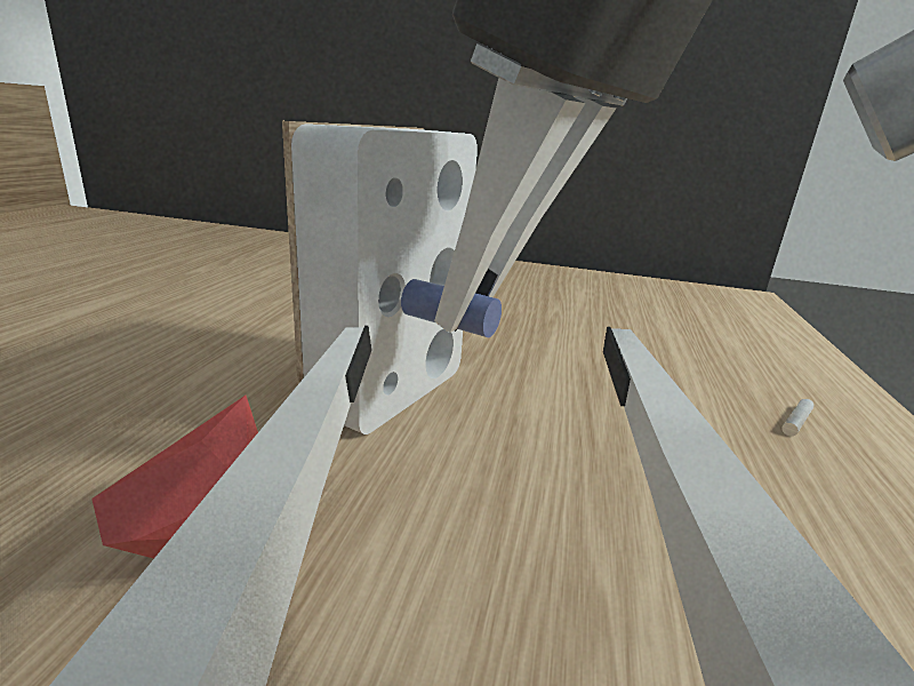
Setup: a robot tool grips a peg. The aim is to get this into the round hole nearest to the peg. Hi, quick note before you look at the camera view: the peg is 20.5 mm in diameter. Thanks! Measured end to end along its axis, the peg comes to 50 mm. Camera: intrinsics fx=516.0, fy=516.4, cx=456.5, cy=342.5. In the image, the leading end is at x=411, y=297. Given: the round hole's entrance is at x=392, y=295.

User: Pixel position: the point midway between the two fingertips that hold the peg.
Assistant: x=458, y=319
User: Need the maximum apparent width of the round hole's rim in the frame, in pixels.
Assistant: 38 px
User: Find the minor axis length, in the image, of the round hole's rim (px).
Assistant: 22 px
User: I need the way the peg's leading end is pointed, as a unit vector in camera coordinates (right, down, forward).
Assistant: [-0.86, -0.25, 0.44]
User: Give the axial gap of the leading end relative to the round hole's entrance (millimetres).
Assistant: 9.3 mm
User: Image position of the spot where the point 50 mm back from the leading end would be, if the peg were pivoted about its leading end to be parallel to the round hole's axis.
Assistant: x=492, y=318
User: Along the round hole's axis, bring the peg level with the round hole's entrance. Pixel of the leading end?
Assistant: x=398, y=293
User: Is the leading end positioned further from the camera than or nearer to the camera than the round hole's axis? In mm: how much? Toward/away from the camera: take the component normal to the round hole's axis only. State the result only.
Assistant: further, 5.1 mm
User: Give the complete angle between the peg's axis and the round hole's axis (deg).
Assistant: 0°
